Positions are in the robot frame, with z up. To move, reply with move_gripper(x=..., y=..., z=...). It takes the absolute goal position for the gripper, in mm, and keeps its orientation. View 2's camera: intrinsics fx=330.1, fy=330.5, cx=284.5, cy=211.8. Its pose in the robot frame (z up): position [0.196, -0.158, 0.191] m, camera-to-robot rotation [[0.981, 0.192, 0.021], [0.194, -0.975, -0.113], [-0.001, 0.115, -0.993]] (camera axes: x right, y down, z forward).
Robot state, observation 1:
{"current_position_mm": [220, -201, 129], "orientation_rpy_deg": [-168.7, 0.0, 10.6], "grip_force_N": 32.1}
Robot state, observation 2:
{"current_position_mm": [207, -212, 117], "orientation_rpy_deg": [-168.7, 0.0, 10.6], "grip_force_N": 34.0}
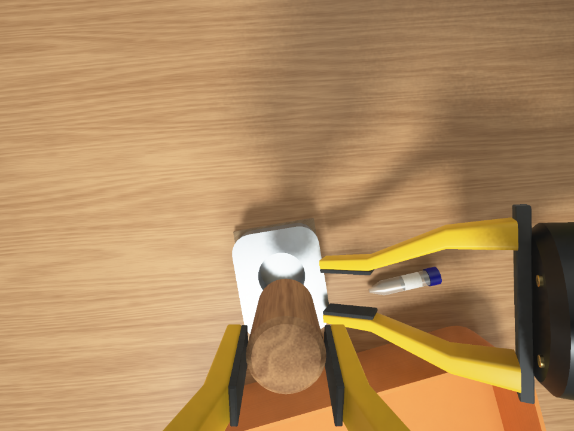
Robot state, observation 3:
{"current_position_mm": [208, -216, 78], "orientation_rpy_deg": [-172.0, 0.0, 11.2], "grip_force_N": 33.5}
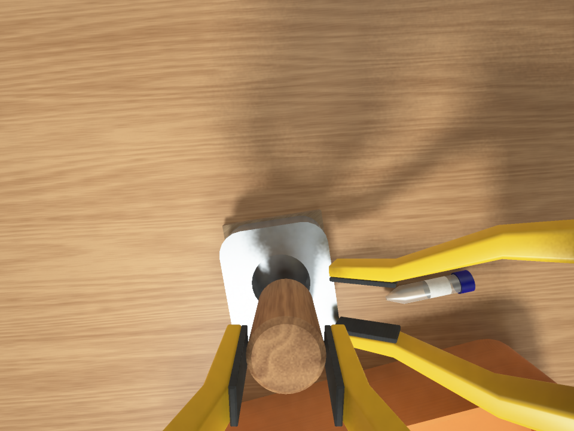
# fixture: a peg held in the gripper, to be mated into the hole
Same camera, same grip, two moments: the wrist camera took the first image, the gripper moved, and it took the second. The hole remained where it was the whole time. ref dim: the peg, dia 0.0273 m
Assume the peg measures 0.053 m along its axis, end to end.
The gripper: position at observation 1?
[220, -201, 129]
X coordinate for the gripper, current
208
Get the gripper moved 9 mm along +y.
move_gripper(x=208, y=-207, z=78)
